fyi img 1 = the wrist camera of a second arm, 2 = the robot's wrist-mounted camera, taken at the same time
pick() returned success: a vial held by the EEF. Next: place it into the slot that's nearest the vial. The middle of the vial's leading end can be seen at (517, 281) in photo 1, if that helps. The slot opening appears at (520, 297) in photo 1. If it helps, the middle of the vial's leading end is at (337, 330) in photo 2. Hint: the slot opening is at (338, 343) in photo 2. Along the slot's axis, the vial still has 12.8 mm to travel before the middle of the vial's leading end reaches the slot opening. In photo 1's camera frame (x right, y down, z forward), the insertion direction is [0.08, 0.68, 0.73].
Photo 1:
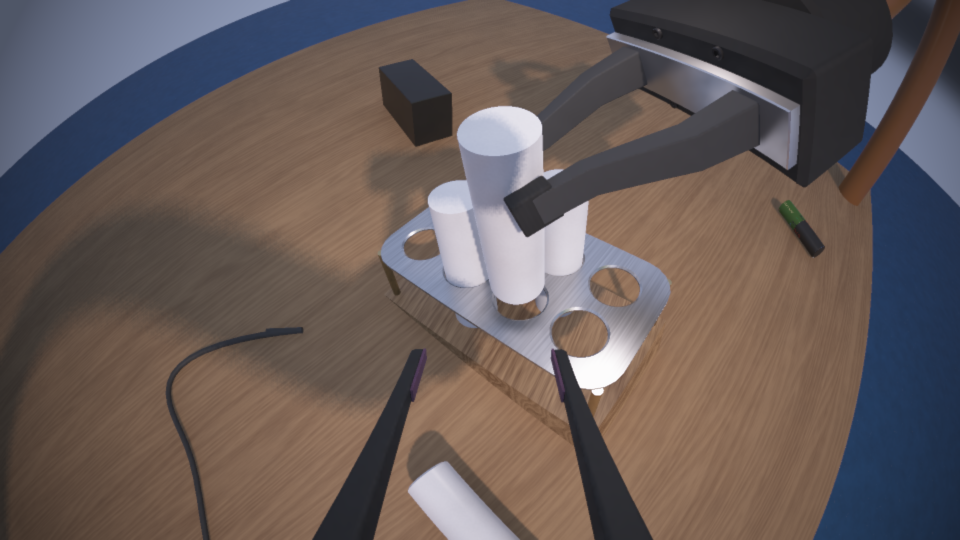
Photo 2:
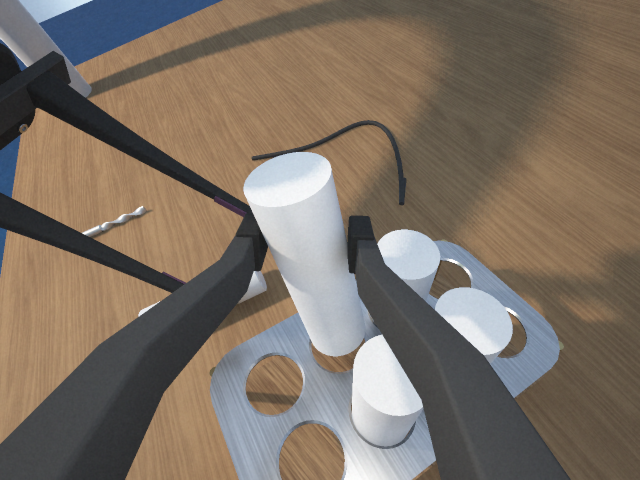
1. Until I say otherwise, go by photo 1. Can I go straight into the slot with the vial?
No. Swing the vial's back end 9° away from the camera, pivoting on its leading end. Shift the vial 1 mm right. Then guide it straight in.
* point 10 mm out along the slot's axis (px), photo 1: (519, 284)
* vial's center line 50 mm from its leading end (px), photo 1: (509, 210)
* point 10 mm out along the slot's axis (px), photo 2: (337, 335)
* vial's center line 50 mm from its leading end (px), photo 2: (314, 261)
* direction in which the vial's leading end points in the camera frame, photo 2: [0.20, 0.69, 0.69]
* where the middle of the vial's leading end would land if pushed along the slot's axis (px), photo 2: (338, 341)
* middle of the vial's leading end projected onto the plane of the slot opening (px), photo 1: (518, 298)
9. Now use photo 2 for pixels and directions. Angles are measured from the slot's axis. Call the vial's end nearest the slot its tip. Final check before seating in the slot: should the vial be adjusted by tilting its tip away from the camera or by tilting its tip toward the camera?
It should be adjusted by tilting its tip 5° away from the camera.
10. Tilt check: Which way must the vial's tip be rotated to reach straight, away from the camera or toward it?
The tip must be rotated 5° away from the camera.
